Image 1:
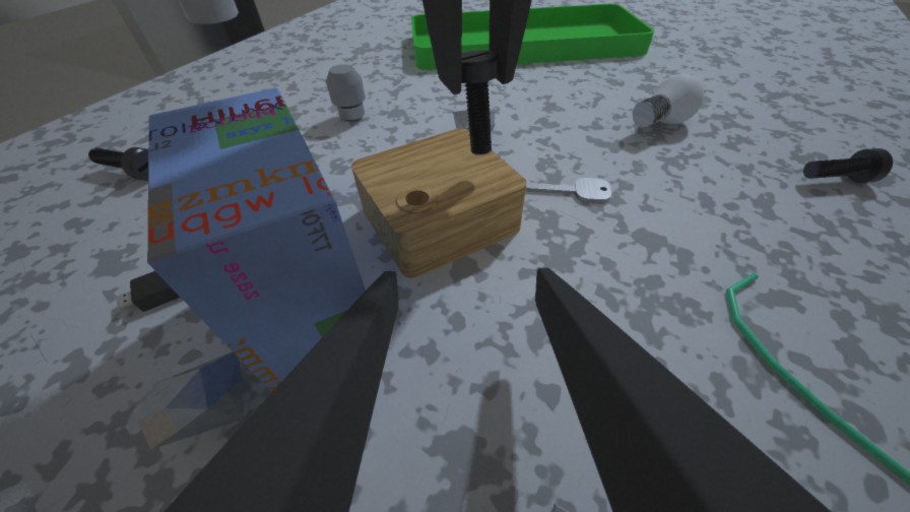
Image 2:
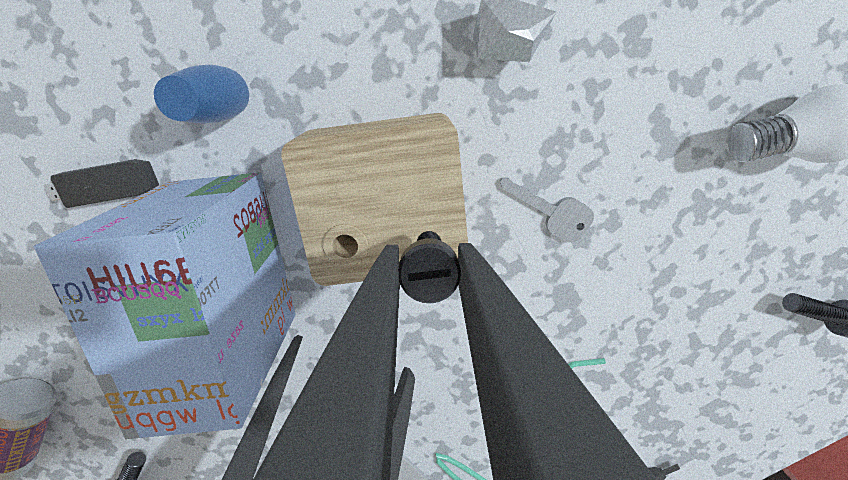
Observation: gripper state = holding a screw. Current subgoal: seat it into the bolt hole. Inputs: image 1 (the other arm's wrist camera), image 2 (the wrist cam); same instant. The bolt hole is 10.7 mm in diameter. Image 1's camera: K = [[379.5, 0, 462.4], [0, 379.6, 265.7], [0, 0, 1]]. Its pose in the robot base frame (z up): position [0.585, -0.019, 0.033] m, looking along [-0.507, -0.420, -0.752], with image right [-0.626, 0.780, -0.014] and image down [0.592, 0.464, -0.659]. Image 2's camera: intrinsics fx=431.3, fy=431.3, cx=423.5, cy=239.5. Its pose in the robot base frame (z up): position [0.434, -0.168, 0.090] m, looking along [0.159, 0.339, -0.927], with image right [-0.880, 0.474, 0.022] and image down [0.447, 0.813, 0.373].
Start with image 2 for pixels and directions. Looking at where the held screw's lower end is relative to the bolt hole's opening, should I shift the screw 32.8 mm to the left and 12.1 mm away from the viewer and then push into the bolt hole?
Not yet. Swing the screw's tail end 3.1 deg to the right and 7.7 deg away from the viewer, pivoting on its tip. Then make that move, and slide it straight in.
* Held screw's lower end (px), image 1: [481, 150]
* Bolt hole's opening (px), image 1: [417, 197]
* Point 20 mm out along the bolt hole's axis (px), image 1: [412, 159]
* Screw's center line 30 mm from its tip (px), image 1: [476, 81]
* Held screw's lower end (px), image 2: [428, 242]
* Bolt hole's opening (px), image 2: [345, 246]
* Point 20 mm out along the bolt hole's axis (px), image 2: [337, 267]
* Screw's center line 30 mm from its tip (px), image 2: [429, 265]
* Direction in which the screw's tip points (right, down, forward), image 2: [0.01, -0.24, 0.97]
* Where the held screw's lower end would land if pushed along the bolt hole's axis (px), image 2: [428, 232]
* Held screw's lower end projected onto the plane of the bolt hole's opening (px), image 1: [480, 172]
